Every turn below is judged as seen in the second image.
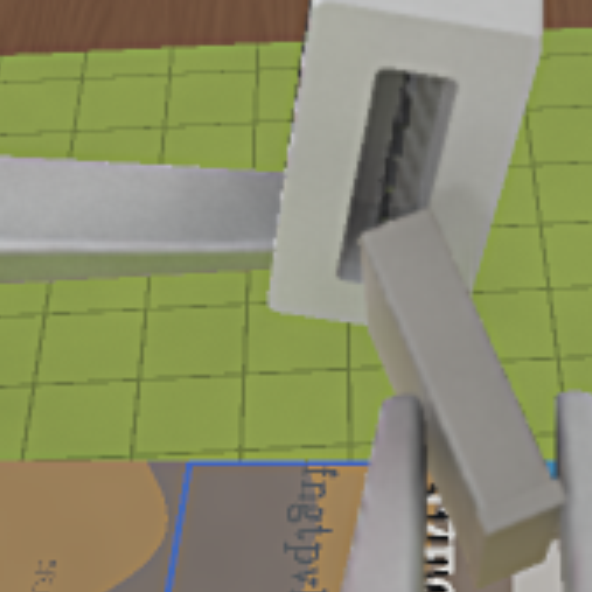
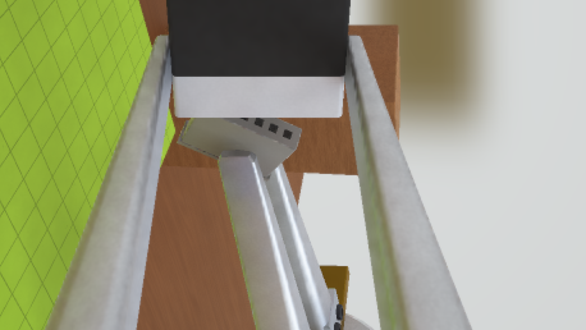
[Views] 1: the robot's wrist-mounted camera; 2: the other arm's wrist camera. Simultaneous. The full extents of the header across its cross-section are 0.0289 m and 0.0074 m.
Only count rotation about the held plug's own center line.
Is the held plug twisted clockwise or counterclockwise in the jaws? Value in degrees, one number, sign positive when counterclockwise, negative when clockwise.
3
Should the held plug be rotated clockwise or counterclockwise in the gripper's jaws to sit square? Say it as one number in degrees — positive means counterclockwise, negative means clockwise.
-3
